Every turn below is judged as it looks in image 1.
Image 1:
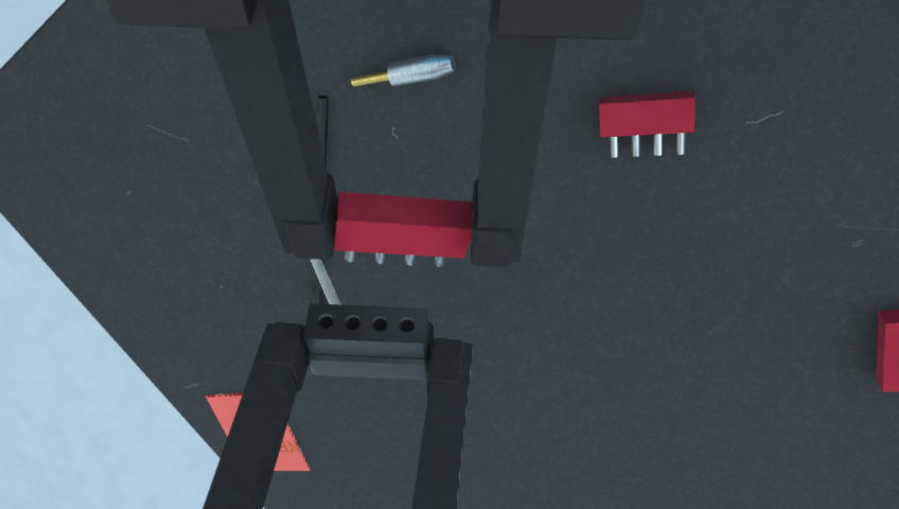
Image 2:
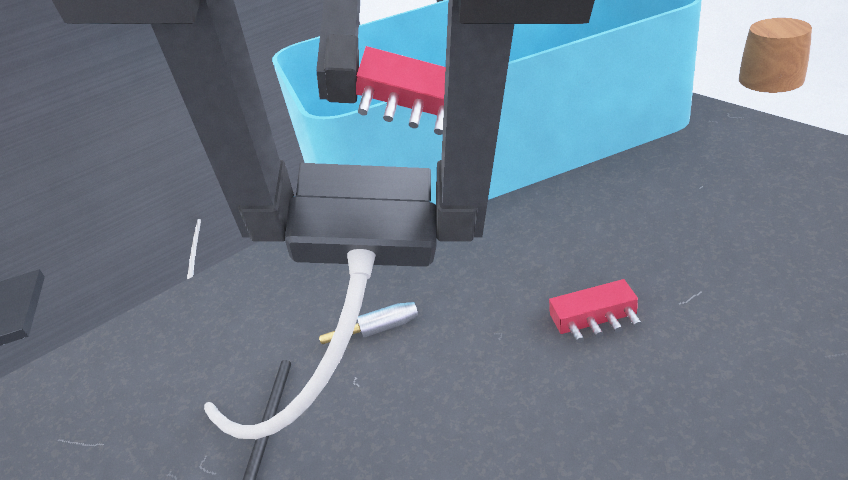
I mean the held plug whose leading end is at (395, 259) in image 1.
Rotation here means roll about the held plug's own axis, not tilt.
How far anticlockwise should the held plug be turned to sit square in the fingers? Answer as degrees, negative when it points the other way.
-6
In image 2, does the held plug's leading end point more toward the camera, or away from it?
Toward
